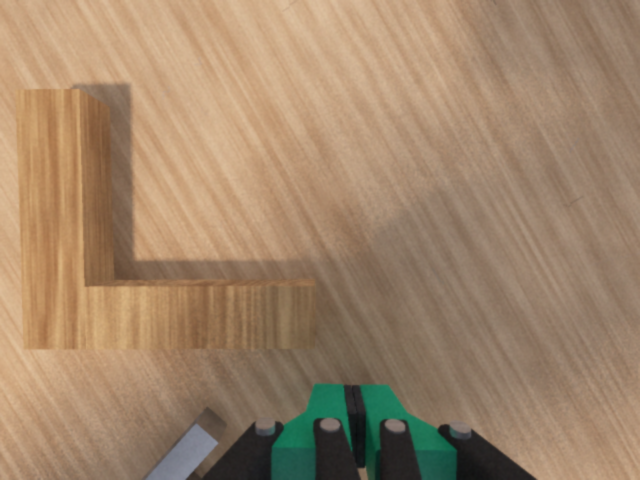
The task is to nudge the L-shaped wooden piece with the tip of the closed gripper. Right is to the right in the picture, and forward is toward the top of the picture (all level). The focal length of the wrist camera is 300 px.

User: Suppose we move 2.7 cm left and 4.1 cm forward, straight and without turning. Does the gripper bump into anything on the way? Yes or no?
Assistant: Yes

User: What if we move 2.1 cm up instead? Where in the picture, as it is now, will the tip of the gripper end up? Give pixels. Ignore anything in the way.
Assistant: [359, 459]

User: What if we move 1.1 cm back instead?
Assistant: [351, 441]

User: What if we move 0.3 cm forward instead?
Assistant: [351, 397]

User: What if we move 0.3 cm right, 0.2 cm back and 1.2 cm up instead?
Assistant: [364, 441]
